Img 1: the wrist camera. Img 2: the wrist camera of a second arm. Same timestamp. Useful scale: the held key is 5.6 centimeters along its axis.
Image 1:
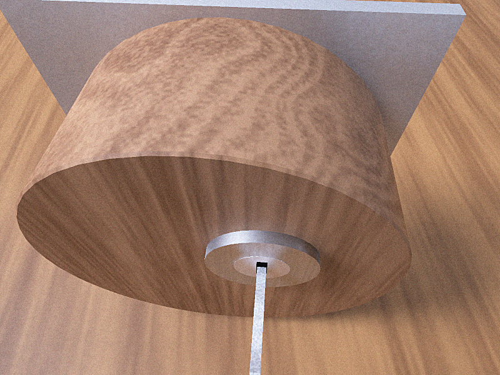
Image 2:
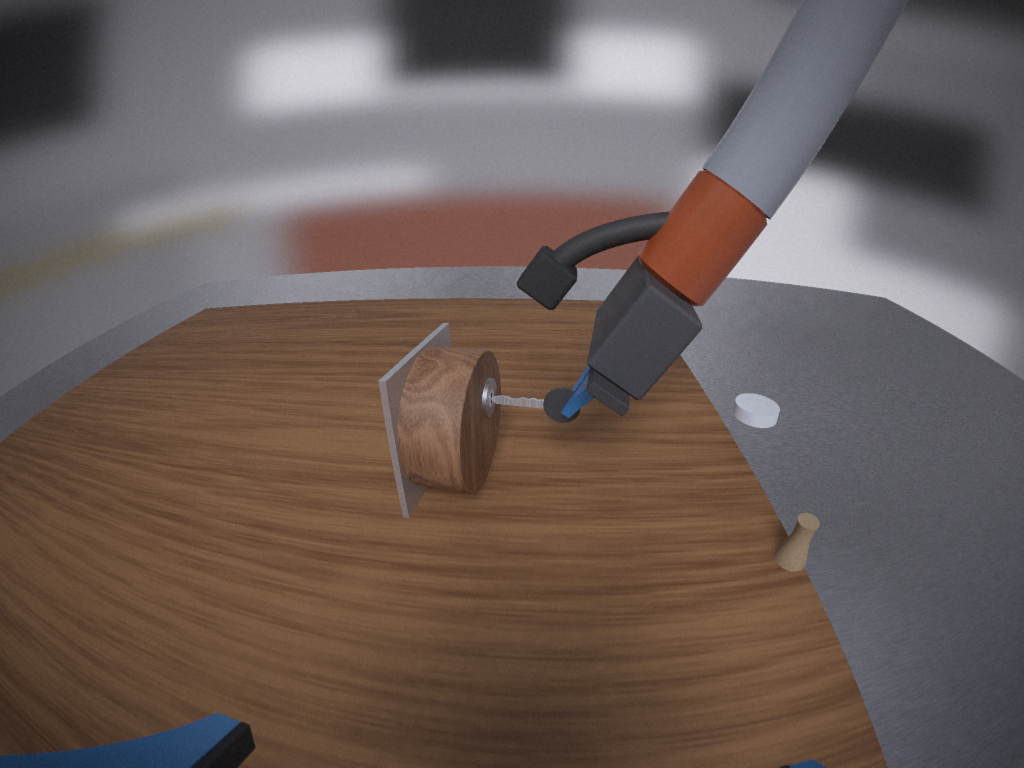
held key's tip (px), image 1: [261, 268]
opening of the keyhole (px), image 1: [261, 267]
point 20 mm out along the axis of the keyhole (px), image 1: [254, 374]
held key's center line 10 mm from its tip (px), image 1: [258, 317]
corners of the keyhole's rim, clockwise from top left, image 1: [256, 261], [267, 262], [266, 273], [256, 272]
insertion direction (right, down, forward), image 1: [0.08, -0.82, 0.57]
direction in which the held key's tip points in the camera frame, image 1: [0.08, -0.82, 0.57]
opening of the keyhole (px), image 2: [491, 398]
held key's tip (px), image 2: [491, 398]
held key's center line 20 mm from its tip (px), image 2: [522, 401]
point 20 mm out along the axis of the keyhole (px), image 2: [522, 401]
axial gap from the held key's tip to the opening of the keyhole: 0.2 mm
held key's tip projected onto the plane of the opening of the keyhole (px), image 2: [491, 398]
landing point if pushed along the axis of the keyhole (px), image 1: [261, 268]
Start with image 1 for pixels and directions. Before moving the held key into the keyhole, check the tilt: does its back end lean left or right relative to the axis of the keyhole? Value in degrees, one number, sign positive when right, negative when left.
0
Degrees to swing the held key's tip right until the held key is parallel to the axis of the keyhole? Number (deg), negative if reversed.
0
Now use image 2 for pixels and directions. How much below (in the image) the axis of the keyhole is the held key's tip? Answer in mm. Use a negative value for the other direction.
0.1
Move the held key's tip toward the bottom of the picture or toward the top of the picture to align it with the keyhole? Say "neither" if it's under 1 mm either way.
neither
